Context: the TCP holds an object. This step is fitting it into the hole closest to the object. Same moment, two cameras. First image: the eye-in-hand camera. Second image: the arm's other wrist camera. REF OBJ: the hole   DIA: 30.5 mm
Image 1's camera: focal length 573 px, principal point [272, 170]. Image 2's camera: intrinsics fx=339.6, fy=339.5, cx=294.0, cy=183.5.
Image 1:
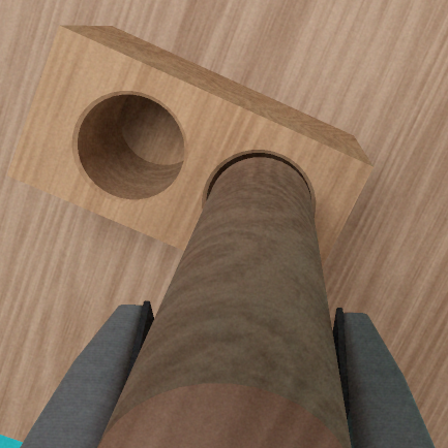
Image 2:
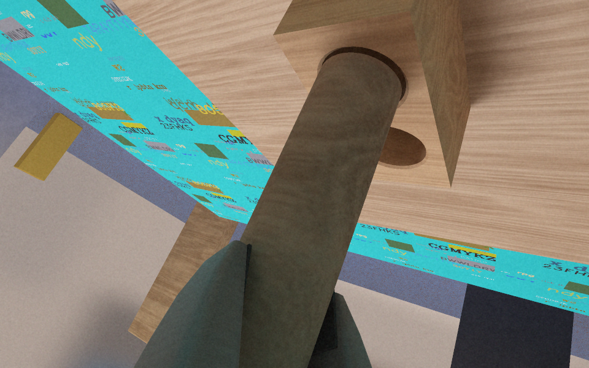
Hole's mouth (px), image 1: [258, 205]
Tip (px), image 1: [260, 207]
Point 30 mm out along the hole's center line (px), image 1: [252, 243]
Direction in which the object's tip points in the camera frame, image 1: [0.02, -0.24, 0.97]
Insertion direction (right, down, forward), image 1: [0.02, -0.24, 0.97]
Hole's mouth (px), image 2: [360, 84]
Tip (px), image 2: [359, 85]
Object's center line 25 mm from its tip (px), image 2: [335, 144]
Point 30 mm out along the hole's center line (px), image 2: [332, 155]
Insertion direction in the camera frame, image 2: [0.37, -0.86, 0.35]
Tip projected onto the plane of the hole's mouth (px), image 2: [360, 82]
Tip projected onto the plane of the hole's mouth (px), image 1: [260, 205]
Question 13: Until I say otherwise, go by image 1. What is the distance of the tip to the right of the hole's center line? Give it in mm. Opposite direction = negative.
0.5
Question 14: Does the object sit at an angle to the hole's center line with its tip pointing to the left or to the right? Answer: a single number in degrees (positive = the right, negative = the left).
0
